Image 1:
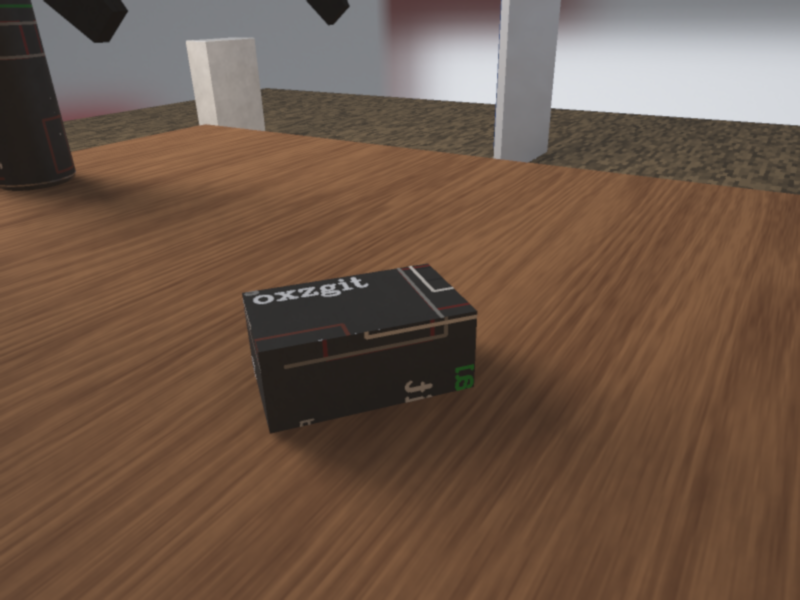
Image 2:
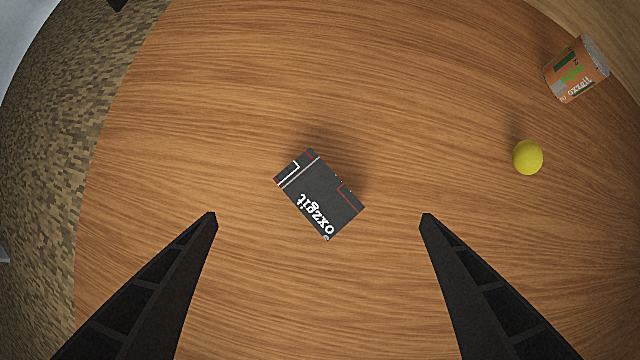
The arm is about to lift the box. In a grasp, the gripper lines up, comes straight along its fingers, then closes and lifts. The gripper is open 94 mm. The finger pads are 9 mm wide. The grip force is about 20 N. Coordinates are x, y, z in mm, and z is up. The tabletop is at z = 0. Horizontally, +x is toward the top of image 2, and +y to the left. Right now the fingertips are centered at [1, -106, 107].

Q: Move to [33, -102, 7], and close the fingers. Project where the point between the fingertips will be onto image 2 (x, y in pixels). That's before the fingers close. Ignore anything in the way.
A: [313, 189]

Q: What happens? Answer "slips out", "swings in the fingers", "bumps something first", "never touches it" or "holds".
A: holds
